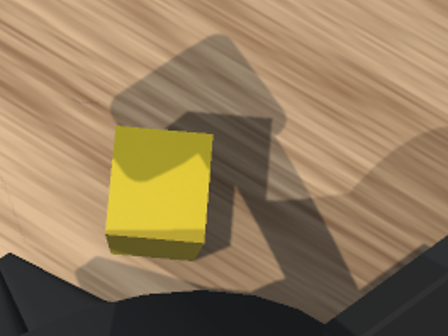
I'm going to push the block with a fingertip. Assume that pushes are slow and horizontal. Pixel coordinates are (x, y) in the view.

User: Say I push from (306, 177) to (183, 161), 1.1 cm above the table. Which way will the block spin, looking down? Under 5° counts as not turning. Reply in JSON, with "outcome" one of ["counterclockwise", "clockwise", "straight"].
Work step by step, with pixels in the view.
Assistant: In the view, it goes mostly left.
The center of mass is at (157, 199).
The push's line passes above the center of mass.
Pushing left, above the center of mass, turns it counterclockwise.
Answer: {"outcome": "counterclockwise"}
